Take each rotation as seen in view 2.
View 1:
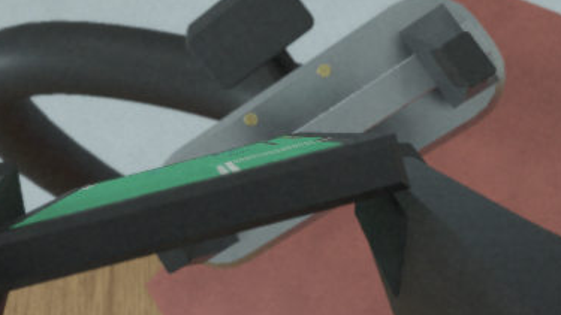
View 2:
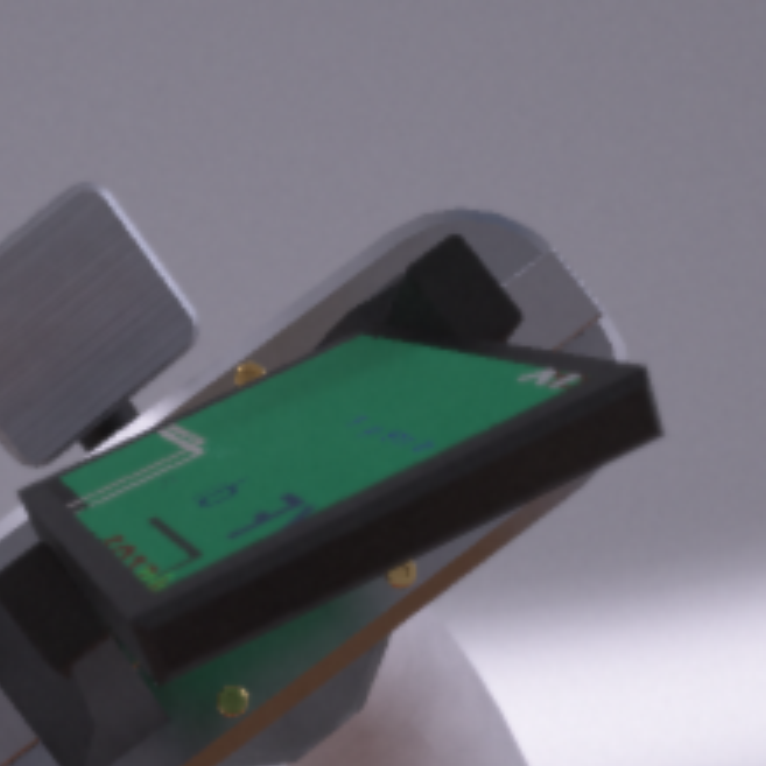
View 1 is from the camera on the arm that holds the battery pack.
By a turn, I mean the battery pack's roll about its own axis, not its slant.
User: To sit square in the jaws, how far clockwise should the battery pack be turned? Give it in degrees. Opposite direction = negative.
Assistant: -11
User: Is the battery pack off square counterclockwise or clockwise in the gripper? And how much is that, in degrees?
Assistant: Clockwise, 11°
